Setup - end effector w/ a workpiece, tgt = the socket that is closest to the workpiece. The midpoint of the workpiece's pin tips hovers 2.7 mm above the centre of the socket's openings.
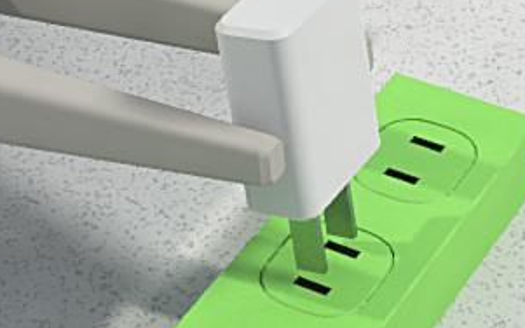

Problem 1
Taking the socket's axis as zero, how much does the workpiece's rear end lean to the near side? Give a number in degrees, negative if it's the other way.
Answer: -6

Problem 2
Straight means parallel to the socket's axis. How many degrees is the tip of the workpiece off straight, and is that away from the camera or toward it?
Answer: 6°, toward the camera

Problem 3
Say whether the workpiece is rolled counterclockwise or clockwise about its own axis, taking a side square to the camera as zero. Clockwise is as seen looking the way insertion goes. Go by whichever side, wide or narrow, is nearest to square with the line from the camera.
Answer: Clockwise

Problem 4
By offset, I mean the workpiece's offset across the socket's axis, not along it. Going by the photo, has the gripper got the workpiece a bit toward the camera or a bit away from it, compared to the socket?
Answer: A bit away from the camera, 1.0 mm.

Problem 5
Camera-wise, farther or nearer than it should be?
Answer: Farther

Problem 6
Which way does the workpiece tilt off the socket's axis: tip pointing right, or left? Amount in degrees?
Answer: 10° right

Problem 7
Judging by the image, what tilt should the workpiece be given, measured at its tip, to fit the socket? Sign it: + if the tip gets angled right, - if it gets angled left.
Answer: -10°

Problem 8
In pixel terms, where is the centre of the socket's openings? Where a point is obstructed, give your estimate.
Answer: [327, 267]

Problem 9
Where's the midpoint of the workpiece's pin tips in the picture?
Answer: [327, 253]

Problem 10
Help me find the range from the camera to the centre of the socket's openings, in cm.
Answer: 41.5 cm

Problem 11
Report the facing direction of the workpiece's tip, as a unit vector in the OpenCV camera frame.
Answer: [0.17, 0.86, 0.48]

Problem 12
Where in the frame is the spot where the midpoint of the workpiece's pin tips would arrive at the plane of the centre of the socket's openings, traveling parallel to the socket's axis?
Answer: [327, 264]
